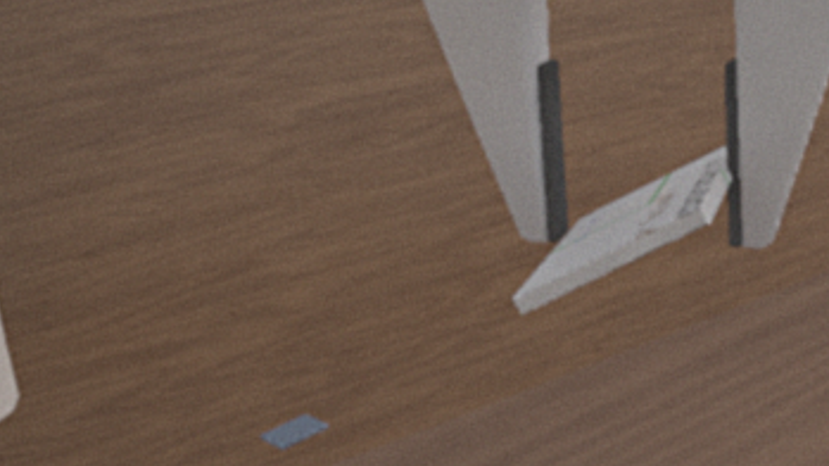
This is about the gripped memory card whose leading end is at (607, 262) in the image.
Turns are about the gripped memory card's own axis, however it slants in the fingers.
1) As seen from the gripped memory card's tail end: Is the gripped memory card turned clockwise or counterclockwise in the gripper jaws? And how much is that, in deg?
27° clockwise
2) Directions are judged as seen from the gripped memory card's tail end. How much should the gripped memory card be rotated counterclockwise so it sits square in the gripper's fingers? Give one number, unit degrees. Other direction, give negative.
27
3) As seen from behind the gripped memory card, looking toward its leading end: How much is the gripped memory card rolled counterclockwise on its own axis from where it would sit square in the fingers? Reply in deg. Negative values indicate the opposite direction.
-27
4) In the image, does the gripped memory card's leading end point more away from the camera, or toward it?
toward
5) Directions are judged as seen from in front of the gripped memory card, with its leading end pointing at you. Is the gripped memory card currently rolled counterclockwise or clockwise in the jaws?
counterclockwise
